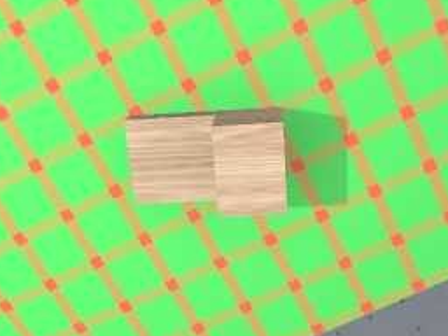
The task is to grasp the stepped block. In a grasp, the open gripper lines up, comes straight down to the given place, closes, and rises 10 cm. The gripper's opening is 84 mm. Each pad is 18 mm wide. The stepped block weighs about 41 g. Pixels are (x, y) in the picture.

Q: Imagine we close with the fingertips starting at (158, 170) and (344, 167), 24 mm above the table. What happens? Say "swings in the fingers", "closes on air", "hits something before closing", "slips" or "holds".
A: holds
